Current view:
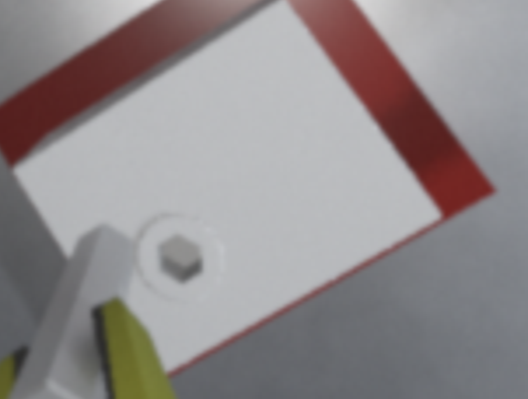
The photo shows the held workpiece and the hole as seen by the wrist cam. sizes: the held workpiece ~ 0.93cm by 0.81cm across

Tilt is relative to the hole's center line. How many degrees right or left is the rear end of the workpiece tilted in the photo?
2° right.
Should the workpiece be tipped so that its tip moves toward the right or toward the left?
Its tip should move toward the right.
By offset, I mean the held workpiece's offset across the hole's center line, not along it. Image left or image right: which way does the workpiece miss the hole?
Image left
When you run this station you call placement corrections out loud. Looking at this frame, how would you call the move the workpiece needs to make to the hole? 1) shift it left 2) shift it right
2
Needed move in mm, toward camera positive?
-9.5 mm
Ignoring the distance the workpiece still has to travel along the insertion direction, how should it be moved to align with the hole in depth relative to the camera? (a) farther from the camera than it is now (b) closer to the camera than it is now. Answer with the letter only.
a
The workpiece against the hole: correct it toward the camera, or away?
away
